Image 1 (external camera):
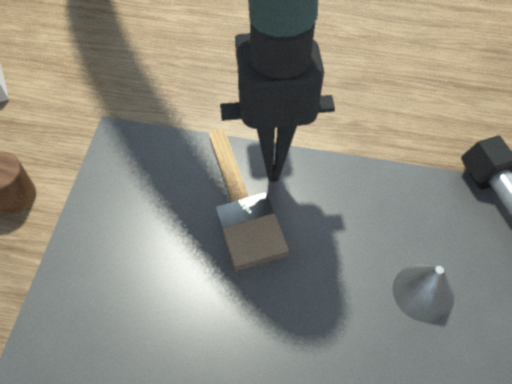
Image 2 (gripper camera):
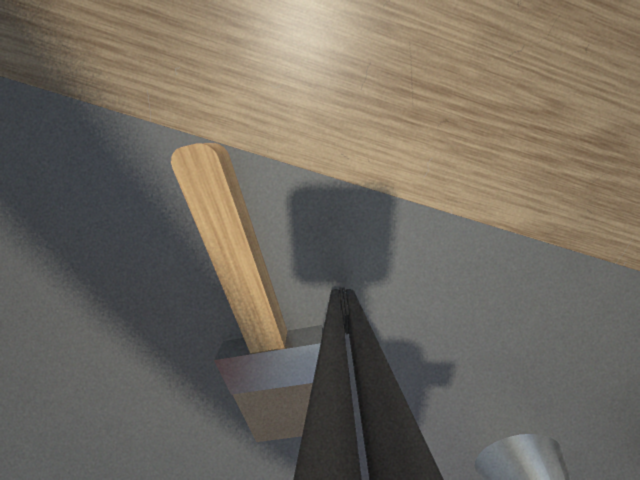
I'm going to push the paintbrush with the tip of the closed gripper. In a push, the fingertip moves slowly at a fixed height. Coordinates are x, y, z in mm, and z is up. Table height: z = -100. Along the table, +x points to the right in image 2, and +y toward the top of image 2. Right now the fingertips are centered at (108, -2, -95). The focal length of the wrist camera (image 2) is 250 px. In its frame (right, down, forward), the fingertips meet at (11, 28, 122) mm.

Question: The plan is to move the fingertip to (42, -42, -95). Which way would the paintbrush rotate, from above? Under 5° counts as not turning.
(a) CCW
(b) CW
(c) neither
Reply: a

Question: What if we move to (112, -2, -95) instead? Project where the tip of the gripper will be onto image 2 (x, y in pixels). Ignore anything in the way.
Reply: (351, 296)

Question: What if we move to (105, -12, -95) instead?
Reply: (335, 314)

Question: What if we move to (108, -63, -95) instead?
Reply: (338, 385)

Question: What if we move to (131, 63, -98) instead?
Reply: (405, 155)
